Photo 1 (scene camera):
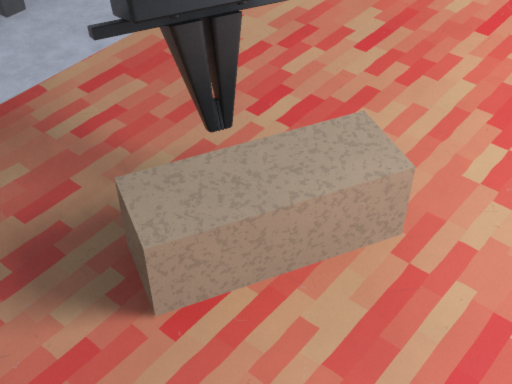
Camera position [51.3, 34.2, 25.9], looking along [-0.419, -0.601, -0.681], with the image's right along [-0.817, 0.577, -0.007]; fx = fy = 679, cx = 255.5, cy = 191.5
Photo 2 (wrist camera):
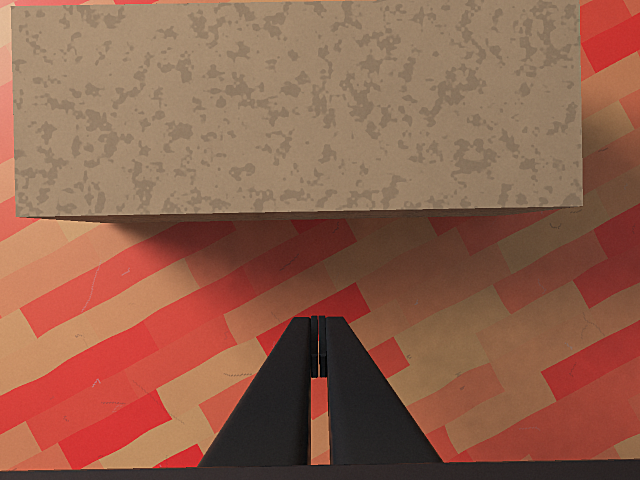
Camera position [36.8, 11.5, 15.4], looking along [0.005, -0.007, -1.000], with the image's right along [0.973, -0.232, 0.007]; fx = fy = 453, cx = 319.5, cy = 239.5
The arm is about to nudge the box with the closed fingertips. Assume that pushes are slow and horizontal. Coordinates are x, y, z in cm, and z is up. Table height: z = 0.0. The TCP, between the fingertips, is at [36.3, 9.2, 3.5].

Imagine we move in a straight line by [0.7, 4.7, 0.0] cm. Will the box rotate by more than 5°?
No

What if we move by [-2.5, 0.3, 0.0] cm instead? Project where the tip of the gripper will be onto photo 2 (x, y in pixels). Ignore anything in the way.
[222, 335]

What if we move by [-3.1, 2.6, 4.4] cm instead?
[99, 271]

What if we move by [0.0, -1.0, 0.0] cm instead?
[327, 363]

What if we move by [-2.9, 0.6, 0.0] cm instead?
[204, 328]

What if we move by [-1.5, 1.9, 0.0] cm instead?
[246, 268]

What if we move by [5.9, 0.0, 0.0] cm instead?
[537, 273]
